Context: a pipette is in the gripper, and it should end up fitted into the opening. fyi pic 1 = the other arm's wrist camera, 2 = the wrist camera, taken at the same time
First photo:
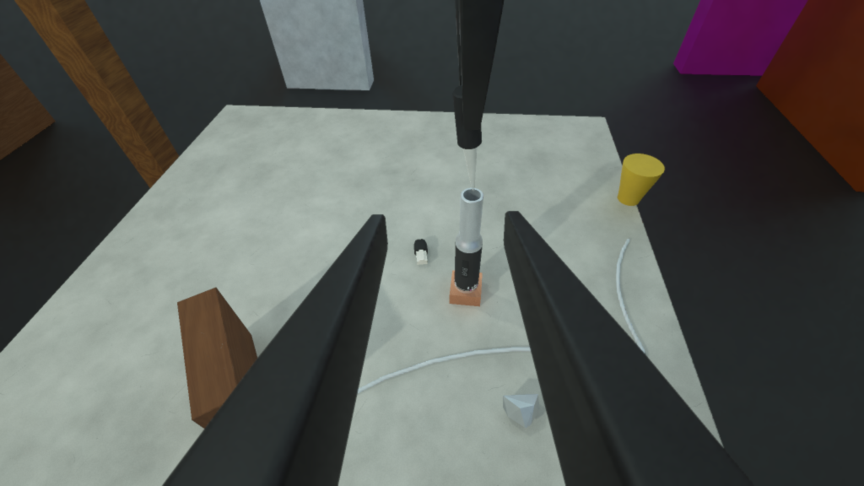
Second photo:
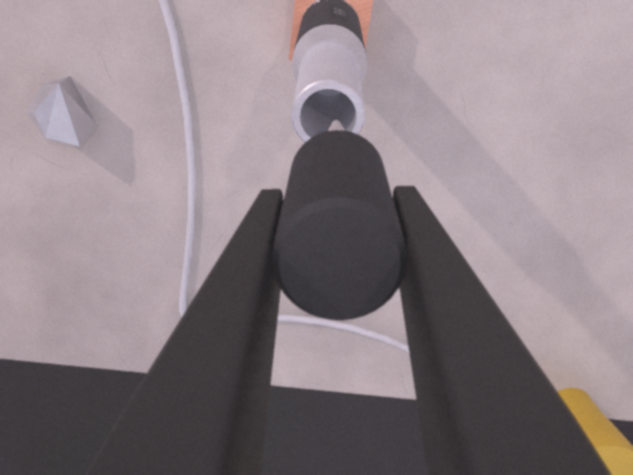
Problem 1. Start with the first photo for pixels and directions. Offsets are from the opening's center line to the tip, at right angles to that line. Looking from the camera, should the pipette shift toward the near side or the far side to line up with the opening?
Near side
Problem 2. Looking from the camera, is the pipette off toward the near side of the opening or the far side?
Far side
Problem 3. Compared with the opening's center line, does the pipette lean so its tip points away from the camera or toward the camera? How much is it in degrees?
away, 1°
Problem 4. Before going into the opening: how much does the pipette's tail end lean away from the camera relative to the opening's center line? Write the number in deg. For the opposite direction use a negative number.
-1
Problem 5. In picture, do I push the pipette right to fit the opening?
No
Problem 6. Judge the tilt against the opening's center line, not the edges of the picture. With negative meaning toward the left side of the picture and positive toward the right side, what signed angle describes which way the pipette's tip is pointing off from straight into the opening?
+6°
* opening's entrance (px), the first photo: [472, 194]
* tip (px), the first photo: [473, 190]
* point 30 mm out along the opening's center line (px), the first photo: [474, 164]
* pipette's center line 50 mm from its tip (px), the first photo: [469, 137]
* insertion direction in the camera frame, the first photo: [0.03, 0.67, 0.74]
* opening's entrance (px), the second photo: [328, 116]
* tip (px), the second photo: [336, 124]
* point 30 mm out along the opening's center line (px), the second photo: [327, 159]
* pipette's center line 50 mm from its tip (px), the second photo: [337, 183]
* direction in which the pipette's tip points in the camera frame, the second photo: [0.02, -0.38, 0.93]
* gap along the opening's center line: 3.4 mm
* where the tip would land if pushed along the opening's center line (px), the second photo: [336, 120]
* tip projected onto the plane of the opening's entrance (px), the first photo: [473, 193]
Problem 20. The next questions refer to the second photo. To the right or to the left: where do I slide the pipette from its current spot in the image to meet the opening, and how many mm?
To the left, 2.1 mm
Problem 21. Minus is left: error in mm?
2.1 mm
